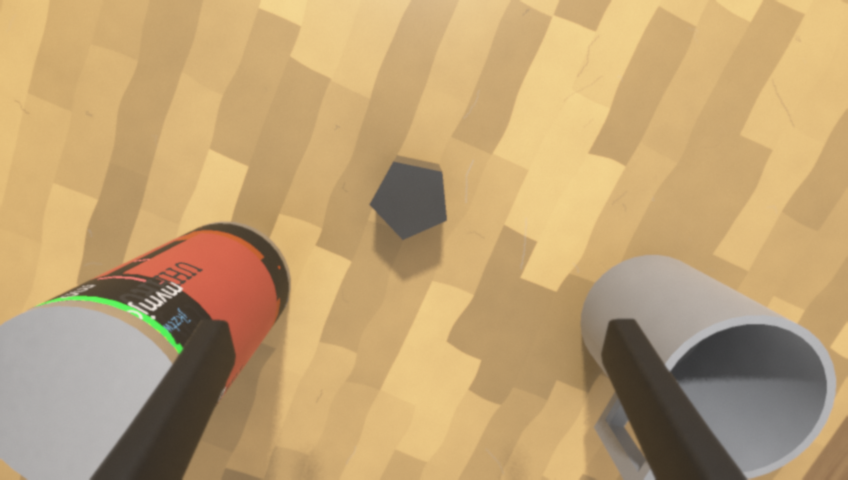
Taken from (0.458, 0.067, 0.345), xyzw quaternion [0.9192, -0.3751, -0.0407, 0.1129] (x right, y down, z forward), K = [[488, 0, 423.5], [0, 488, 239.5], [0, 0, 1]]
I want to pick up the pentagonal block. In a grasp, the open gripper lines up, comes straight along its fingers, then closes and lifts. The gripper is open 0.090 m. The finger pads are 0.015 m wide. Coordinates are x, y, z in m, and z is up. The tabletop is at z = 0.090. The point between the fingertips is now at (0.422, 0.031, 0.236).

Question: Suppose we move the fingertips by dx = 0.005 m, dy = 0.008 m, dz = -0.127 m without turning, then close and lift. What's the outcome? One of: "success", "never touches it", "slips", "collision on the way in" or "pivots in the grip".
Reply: success

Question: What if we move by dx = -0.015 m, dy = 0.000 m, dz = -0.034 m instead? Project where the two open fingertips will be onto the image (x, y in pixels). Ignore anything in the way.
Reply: (242, 322) and (529, 322)

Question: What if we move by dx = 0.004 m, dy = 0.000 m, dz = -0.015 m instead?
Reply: (263, 305) and (596, 304)

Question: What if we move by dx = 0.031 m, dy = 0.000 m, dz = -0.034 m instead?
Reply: (342, 222) and (642, 222)
